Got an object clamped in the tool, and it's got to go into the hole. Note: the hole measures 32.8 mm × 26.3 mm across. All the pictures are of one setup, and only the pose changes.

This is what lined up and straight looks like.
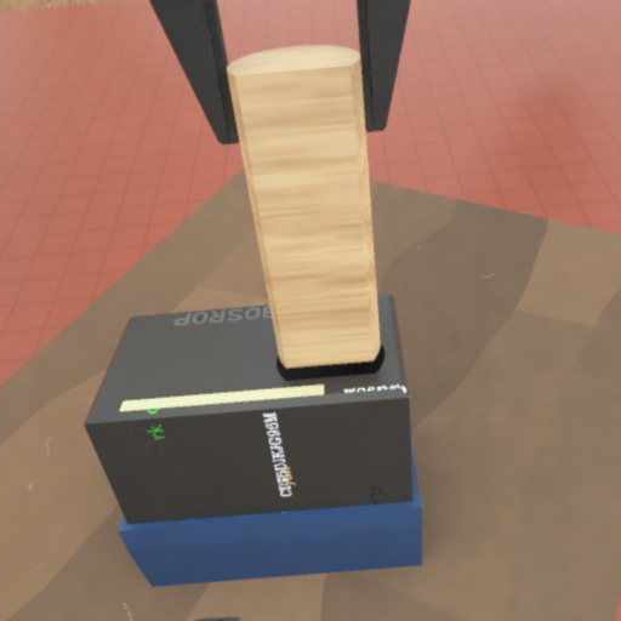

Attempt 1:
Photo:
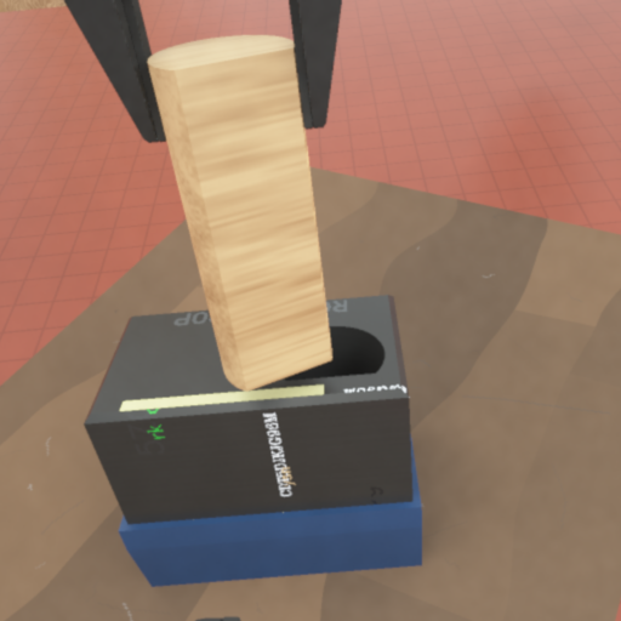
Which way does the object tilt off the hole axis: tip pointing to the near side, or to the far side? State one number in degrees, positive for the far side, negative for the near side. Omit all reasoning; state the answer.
0.0
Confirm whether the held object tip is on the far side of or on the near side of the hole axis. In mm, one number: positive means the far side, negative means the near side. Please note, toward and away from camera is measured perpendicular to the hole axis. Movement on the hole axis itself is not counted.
-10
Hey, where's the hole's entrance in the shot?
(330, 356)
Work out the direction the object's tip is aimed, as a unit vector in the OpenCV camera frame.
[0.07, 0.79, 0.60]
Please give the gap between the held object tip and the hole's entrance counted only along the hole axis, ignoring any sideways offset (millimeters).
9 mm

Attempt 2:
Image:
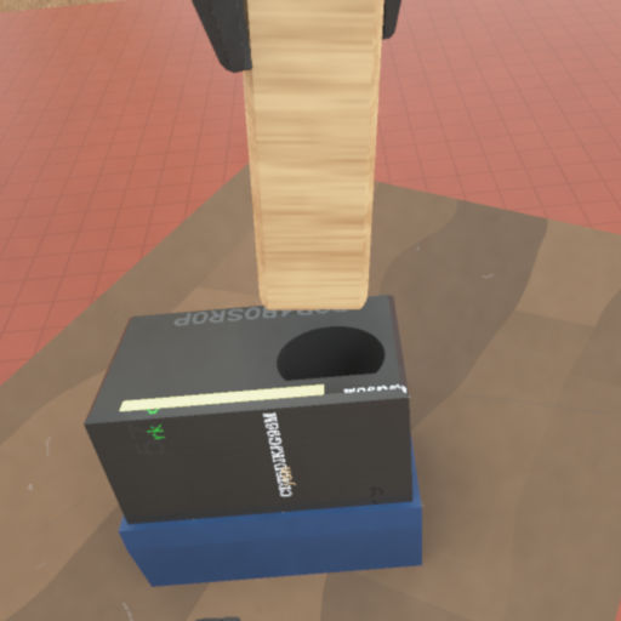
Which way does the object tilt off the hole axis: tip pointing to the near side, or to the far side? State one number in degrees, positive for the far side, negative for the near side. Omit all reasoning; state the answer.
5.1
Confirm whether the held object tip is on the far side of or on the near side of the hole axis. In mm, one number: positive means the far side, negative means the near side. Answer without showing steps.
0
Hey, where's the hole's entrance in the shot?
(330, 356)
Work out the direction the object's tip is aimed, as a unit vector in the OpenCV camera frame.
[-0.04, 0.75, 0.66]
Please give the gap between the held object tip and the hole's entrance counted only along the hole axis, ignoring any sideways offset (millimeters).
23 mm

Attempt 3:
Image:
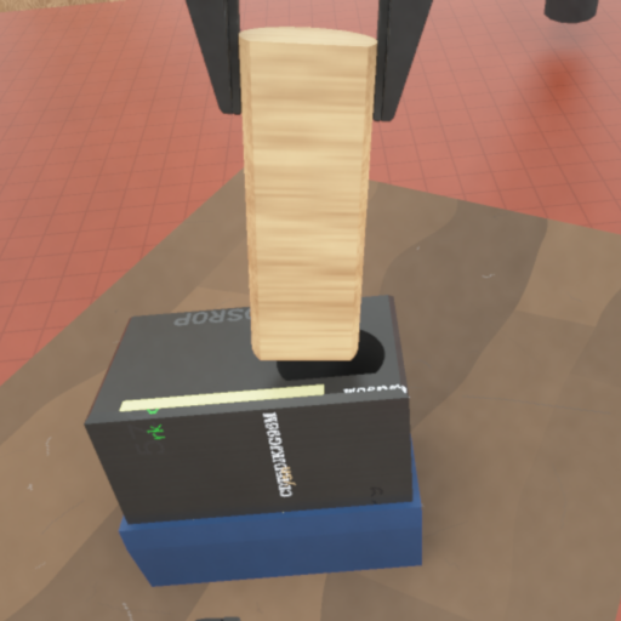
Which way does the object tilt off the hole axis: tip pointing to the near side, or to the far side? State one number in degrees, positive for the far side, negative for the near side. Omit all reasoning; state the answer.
-2.2
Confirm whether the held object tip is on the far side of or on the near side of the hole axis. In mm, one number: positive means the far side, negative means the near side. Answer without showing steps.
-4
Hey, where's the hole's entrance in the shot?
(330, 356)
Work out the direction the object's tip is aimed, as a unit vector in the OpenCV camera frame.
[-0.06, 0.83, 0.56]
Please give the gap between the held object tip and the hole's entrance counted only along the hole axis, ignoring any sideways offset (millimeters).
9 mm

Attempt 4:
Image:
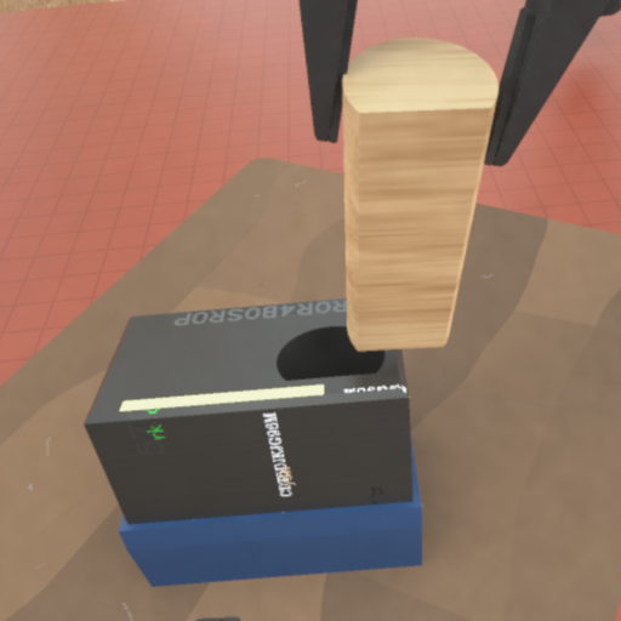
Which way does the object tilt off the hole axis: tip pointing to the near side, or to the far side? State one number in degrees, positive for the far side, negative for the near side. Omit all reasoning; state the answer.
20.1
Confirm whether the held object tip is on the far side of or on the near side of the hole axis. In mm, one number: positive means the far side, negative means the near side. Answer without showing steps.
2
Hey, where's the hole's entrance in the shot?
(330, 356)
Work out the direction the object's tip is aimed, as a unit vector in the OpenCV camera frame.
[-0.01, 0.54, 0.84]
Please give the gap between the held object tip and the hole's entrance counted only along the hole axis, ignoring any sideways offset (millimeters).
8 mm

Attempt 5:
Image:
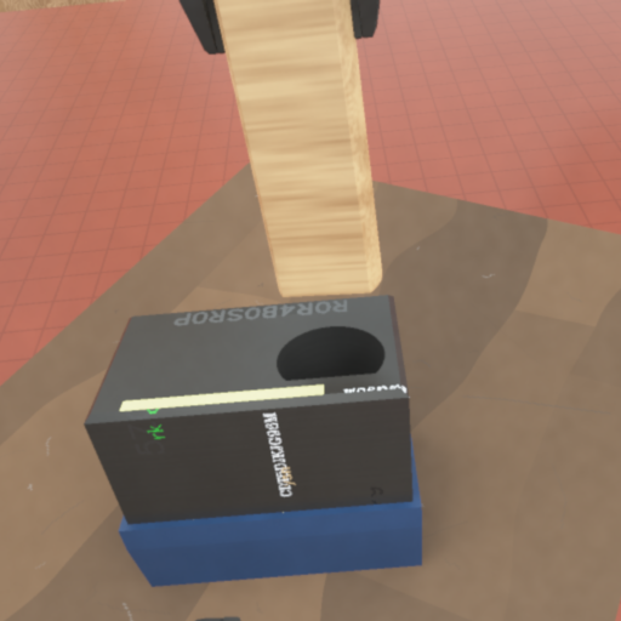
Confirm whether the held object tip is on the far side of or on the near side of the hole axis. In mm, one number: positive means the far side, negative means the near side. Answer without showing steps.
7
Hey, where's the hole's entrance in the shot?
(330, 356)
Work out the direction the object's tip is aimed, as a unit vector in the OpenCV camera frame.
[0.12, 0.79, 0.60]
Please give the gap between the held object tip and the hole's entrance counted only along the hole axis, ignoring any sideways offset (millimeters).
22 mm
